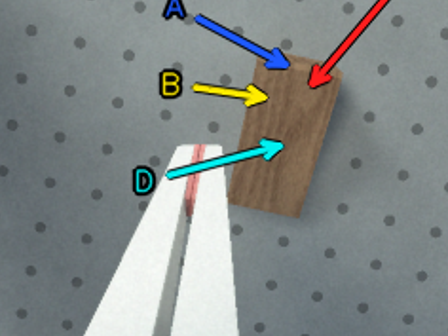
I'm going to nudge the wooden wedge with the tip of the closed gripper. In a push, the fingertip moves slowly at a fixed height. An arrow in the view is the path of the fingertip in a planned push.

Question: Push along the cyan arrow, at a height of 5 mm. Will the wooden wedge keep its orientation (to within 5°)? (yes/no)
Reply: no
